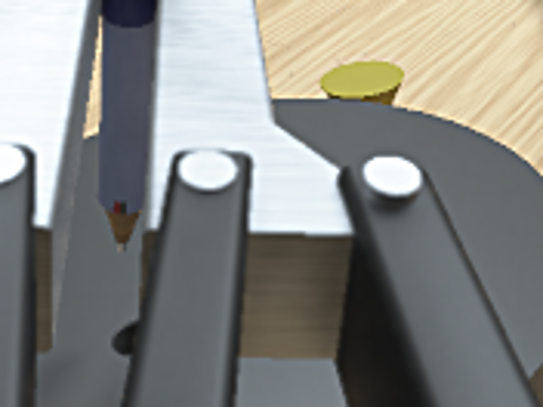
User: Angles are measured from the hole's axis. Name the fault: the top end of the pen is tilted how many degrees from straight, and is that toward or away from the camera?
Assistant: 14.6 degrees toward the camera
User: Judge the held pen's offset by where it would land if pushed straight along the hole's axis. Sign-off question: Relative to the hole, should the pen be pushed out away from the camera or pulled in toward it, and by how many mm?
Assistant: In toward the camera, 3 mm
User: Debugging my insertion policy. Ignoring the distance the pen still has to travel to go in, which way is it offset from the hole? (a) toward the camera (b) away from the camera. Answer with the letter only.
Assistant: b
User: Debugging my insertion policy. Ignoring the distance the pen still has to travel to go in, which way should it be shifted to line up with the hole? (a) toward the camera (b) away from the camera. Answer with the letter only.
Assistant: a
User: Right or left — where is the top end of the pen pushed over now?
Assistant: It is pushed over to the right.
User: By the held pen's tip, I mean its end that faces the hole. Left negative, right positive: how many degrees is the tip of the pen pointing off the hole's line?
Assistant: -9.5°
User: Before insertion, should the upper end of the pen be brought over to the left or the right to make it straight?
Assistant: left
